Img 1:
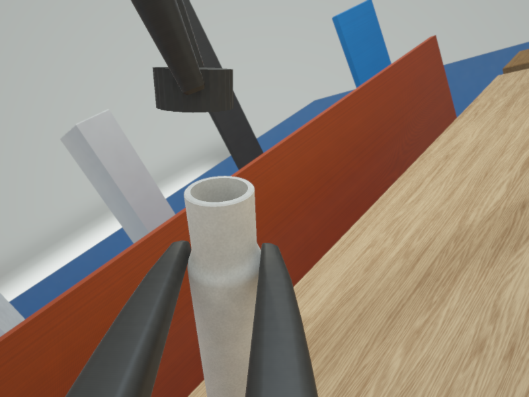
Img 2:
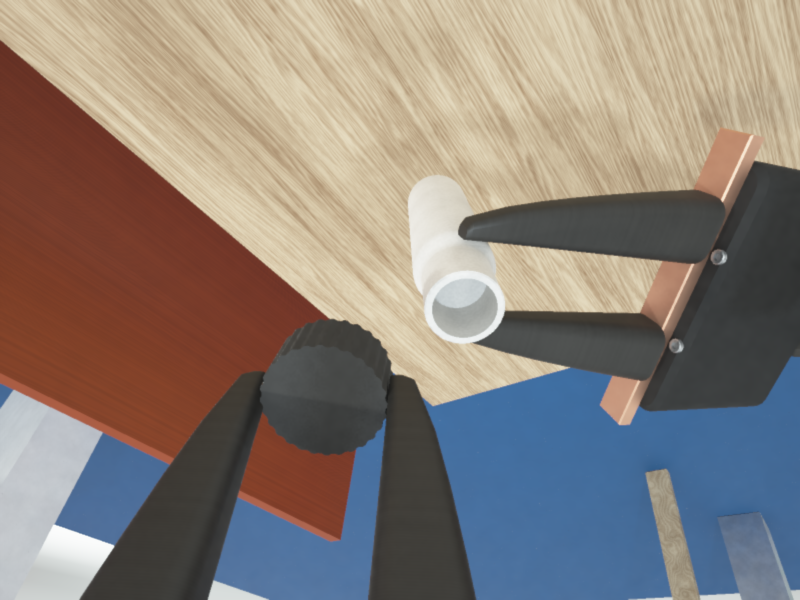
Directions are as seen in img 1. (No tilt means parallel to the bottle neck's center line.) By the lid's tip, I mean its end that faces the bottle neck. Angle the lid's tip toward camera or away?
away

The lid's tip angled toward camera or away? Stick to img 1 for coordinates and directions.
toward

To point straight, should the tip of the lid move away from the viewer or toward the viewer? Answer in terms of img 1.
away

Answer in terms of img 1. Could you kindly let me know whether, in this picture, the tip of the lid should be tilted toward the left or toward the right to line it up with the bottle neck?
The tip should be tilted toward the right.

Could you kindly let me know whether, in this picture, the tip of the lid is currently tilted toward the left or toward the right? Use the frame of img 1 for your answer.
The tip is tilted toward the left.

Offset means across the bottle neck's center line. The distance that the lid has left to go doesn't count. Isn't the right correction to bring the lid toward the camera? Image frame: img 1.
Yes

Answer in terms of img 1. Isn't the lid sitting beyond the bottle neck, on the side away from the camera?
Yes

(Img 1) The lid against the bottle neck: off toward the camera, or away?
away

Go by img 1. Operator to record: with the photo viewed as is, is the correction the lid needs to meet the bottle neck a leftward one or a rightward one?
Rightward

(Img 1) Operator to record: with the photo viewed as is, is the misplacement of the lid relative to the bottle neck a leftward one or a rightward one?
Leftward

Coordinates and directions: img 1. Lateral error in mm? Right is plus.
-5 mm
